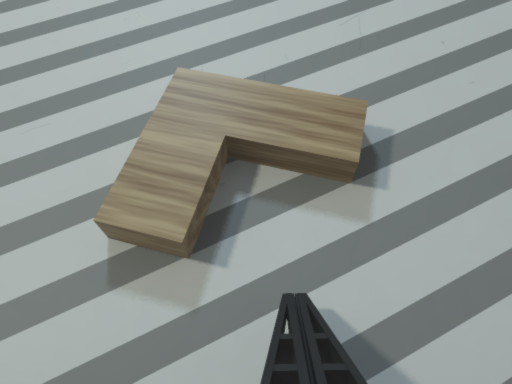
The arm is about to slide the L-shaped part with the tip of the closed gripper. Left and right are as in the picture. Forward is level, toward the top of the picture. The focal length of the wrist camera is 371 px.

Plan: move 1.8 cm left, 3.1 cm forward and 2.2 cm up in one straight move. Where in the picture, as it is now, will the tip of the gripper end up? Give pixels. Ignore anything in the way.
(230, 170)

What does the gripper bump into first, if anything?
Nothing

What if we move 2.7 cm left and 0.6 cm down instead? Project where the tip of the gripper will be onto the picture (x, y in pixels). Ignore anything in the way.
(203, 305)
